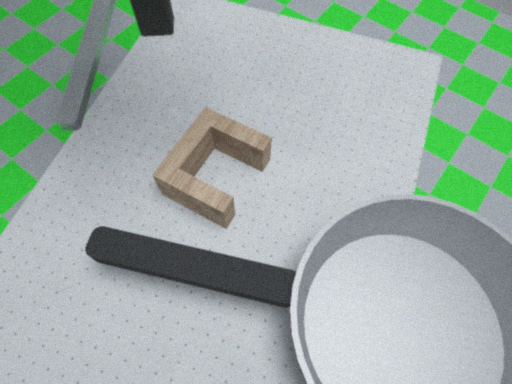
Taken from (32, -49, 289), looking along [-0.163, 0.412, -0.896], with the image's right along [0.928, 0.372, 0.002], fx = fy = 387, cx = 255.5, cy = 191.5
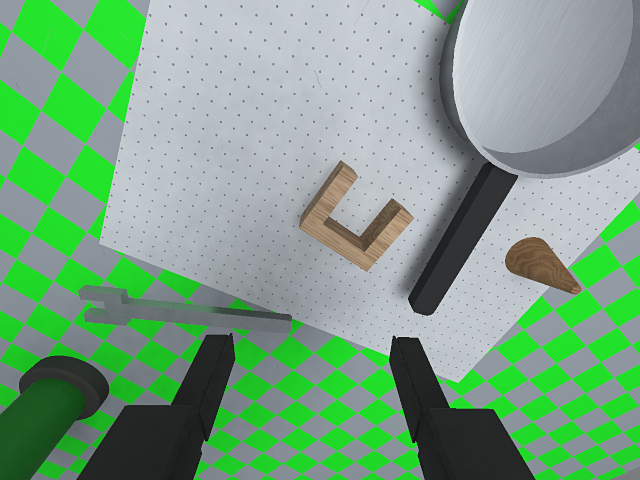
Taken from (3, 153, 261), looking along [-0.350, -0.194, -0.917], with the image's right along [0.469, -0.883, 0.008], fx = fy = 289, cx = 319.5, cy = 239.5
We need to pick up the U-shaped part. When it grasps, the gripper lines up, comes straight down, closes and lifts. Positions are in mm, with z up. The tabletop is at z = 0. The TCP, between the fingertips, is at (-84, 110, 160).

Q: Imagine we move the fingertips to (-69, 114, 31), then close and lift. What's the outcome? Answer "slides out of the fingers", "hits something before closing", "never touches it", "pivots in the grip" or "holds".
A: holds

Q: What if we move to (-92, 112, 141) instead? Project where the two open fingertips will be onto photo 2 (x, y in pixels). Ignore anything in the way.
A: (233, 328) and (370, 330)

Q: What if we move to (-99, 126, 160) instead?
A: (189, 355) and (343, 358)

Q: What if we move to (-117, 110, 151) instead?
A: (215, 376) and (351, 378)

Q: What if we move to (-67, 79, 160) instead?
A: (311, 344) and (467, 346)
